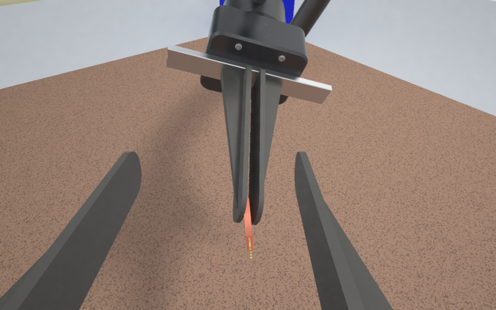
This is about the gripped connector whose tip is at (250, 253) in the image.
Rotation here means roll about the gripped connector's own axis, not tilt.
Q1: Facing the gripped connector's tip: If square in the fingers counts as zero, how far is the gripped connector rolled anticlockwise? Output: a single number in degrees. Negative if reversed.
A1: 19
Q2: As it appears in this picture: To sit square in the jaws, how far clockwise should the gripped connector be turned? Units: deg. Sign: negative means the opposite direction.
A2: 19
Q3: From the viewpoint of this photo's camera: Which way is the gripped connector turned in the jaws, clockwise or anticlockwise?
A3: anticlockwise
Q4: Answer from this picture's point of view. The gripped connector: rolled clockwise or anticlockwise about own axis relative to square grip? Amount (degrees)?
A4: anticlockwise, 19°
